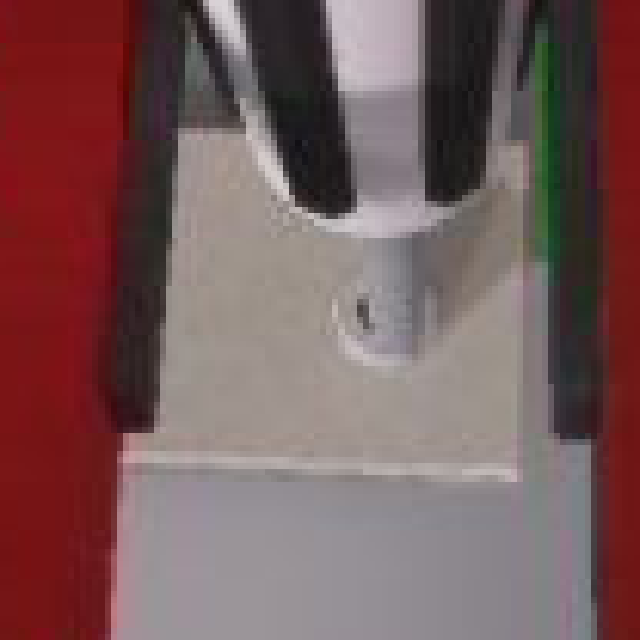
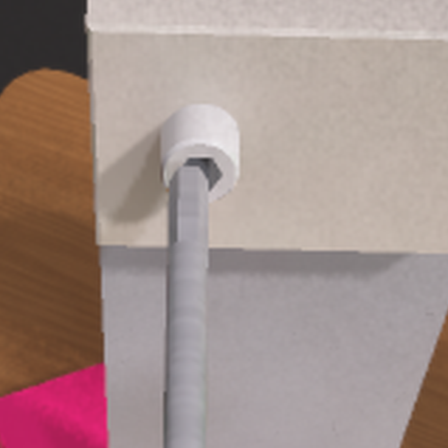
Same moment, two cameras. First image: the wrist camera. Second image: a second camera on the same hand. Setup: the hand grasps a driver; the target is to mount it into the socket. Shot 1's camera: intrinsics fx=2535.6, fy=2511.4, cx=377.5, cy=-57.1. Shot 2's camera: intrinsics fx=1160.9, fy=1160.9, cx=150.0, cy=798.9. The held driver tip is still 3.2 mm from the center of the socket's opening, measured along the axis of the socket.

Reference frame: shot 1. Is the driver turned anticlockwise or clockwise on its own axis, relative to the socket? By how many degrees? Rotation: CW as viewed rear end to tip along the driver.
Anticlockwise, 2°
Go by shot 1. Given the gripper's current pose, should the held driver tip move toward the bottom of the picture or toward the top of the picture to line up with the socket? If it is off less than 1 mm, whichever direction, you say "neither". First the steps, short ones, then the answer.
Tip at (398, 333), socket at (384, 309)
Gap along the axis ≈ 3.2 mm
Pushed straight in, it lands at (398, 338)
Its miss has a component of 29.2 px toward the bottom of the picture
Scale that way ≈ 11.94 px/mm
Offset = 29.2 / 11.94 = 2.4 mm
So: Up
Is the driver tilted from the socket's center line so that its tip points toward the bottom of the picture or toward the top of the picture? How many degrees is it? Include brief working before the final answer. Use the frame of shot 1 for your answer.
Tip at (398, 333)
50 mm back along its center line: (389, 231)
If it were straight, that would be at (389, 231)
The difference has a component of 0.0 px toward the top of the picture
At about 15.63 px/mm, that's 0.0 / 15.63 = 0.0 mm
Its rear end leans asin(0.0 / 50) = 0° that way
So: 0°
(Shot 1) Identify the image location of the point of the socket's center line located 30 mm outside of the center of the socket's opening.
(378, 252)
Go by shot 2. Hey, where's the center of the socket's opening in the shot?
(199, 174)
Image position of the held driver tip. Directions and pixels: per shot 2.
(188, 179)
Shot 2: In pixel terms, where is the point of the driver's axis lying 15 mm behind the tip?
(186, 295)
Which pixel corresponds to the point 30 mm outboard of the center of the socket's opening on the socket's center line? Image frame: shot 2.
(197, 408)
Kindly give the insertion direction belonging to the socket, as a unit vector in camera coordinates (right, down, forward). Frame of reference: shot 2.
[0.02, -0.95, 0.31]
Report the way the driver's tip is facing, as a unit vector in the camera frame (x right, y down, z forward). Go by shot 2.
[0.02, -0.95, 0.31]
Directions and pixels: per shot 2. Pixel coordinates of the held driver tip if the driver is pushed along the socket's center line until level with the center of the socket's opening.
(189, 155)
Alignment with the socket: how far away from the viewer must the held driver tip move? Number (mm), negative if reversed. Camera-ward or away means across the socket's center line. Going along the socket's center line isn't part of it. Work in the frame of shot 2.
2.4
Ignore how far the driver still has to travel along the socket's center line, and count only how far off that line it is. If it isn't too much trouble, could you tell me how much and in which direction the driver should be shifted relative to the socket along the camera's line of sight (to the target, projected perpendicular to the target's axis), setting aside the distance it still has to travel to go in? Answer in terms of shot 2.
2.4 mm away from the camera
